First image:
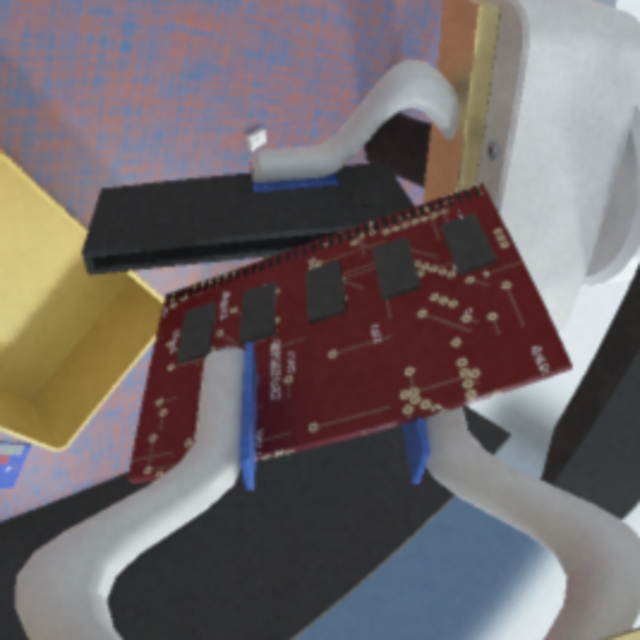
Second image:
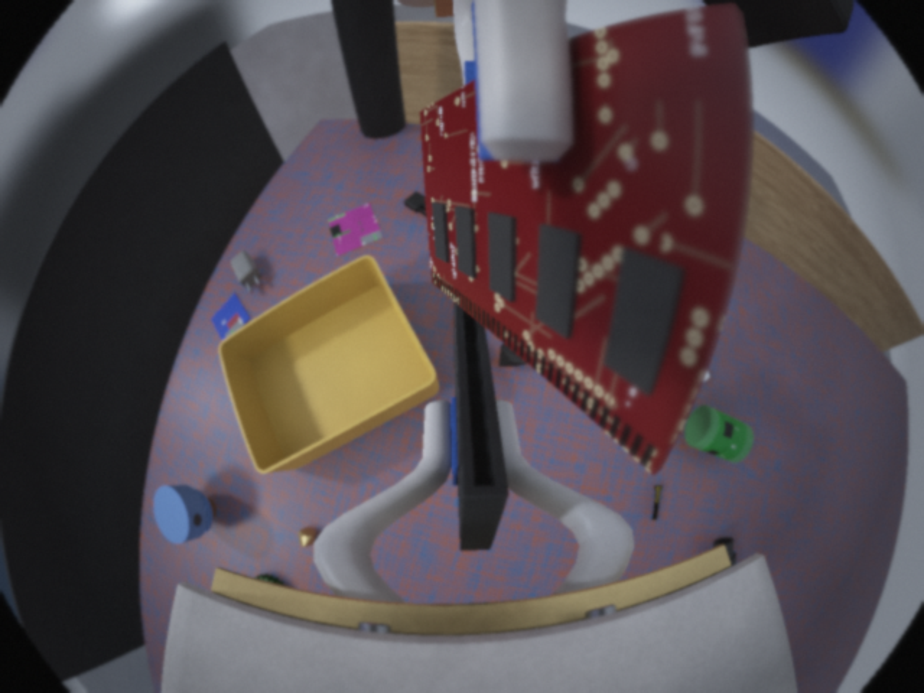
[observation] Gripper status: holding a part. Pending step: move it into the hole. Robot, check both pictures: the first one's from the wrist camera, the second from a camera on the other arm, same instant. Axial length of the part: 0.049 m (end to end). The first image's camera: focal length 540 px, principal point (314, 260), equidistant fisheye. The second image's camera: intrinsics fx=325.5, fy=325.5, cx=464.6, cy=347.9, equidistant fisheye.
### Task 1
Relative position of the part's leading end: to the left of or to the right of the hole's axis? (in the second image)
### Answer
right
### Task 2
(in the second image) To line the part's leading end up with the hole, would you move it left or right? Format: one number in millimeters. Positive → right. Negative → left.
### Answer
-6.6
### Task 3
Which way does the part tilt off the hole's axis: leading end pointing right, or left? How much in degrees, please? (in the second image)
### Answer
5 degrees right
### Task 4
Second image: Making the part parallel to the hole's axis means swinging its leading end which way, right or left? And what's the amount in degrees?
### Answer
5 degrees left
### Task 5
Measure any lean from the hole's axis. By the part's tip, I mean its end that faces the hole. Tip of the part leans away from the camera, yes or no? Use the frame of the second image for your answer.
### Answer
No
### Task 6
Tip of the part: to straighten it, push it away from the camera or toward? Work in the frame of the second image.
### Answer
Away
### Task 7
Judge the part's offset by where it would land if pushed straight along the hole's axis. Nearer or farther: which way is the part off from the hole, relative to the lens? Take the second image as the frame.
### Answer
Nearer
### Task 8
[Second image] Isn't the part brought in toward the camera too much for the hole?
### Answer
Yes
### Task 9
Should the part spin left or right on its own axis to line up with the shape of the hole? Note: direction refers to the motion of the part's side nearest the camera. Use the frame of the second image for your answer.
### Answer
left
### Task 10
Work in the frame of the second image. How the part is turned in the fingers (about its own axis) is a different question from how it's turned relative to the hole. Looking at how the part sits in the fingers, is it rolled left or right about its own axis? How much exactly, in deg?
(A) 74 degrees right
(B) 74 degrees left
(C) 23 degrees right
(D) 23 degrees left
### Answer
C
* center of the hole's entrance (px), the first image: (255, 246)
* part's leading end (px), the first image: (315, 243)
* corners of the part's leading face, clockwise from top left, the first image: (171, 291), (475, 184), (476, 190), (174, 296)
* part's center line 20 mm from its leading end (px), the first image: (319, 309)
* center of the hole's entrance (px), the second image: (471, 336)
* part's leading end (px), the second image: (502, 339)
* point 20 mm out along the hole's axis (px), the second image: (475, 257)
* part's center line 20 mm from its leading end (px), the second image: (503, 235)
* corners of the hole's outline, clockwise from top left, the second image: (460, 268), (469, 268), (495, 483), (474, 484)
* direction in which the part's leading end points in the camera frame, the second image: [0.04, 0.86, 0.51]
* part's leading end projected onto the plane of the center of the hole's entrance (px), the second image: (498, 371)
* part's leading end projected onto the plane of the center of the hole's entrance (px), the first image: (308, 222)
